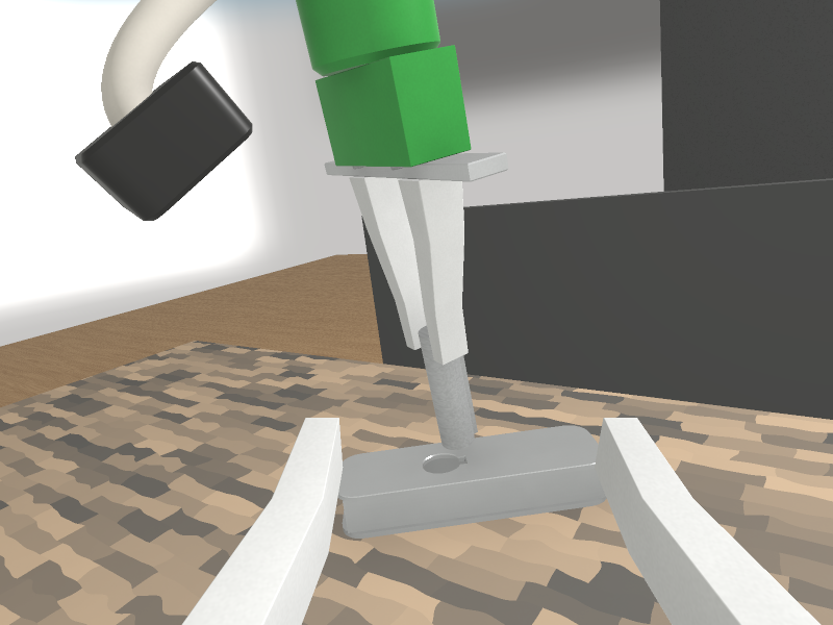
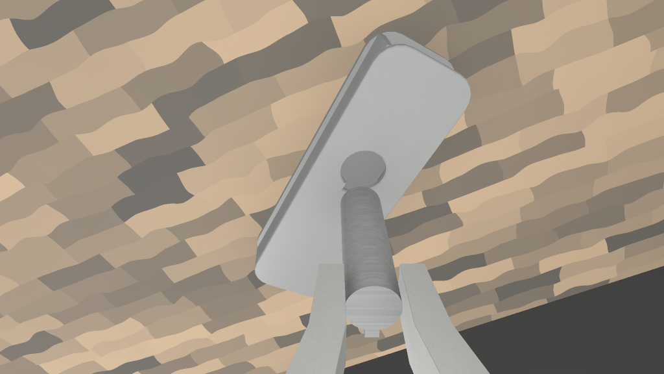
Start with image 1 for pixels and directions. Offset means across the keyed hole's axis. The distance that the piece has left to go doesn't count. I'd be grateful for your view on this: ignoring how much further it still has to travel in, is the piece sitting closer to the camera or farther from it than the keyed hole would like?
farther
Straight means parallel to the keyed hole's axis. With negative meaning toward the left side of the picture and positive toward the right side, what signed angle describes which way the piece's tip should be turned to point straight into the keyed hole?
-4.2°
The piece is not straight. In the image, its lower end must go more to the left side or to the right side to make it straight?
left
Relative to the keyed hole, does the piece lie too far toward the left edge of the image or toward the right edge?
It lies too far toward the right edge.
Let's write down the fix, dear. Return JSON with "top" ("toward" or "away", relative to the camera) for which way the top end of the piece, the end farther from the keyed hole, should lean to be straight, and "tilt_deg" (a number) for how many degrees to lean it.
{"top": "away", "tilt_deg": 7.6}
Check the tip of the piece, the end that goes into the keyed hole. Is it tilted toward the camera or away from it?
Away from it
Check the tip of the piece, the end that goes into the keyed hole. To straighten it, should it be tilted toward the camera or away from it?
Toward the camera
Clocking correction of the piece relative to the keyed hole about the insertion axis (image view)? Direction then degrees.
CW 27.8 deg
